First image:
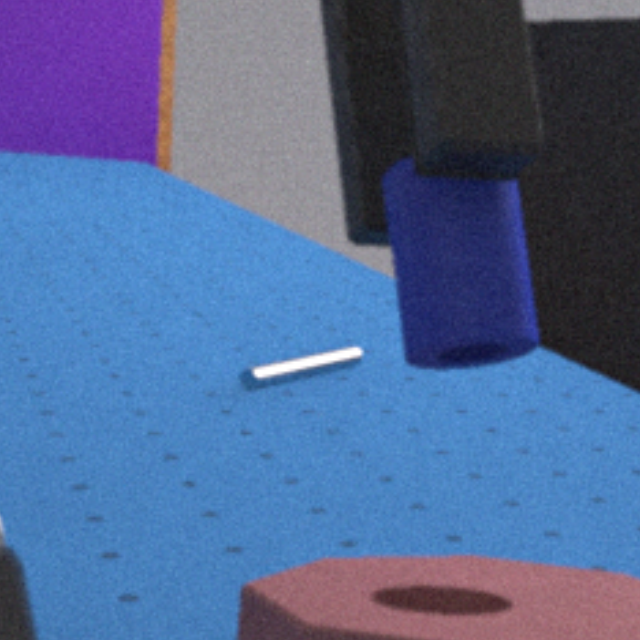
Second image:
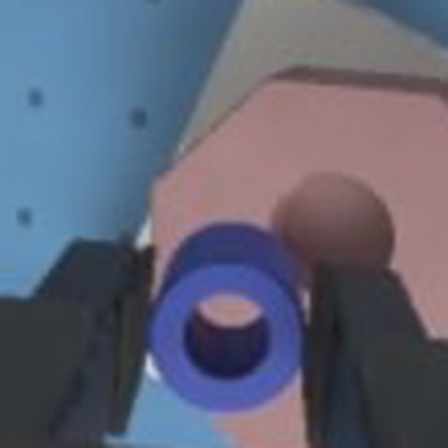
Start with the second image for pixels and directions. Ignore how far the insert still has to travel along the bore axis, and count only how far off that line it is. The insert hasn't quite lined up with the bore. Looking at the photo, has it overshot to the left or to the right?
It has overshot to the left.
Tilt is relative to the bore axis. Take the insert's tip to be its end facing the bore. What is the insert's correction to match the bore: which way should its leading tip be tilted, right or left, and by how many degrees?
Right, 18 degrees
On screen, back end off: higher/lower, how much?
Higher, 3°
